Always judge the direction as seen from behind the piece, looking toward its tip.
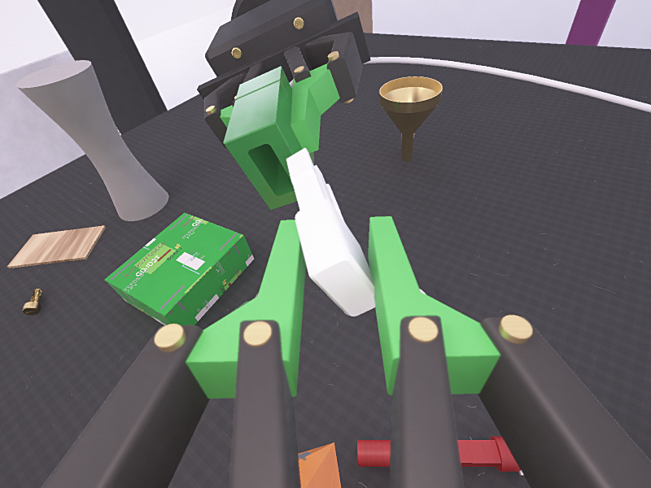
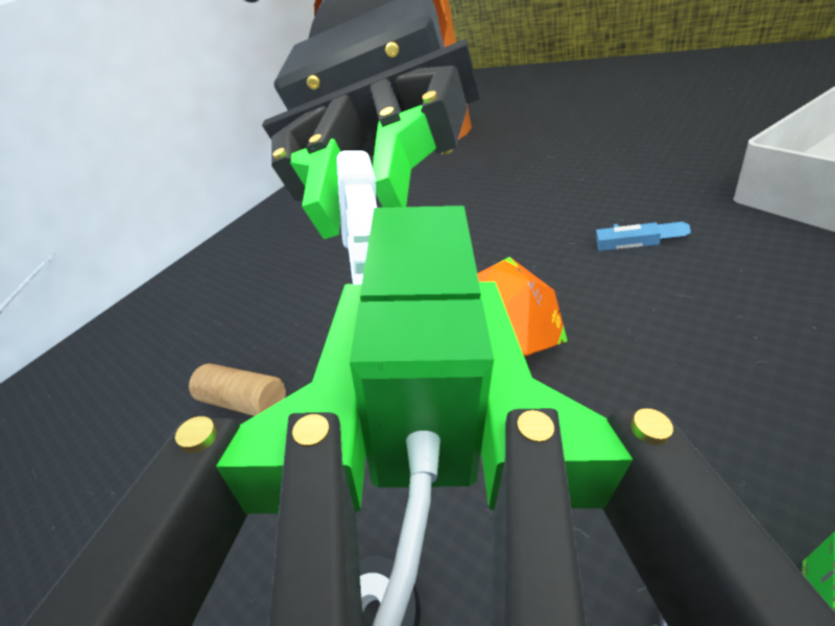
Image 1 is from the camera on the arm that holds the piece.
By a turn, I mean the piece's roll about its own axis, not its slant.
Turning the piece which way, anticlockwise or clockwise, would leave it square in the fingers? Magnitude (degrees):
Clockwise, 24°

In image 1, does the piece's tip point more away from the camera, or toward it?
Away

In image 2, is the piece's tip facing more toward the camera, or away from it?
Toward

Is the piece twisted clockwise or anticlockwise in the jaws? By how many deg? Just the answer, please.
Anticlockwise, 24°
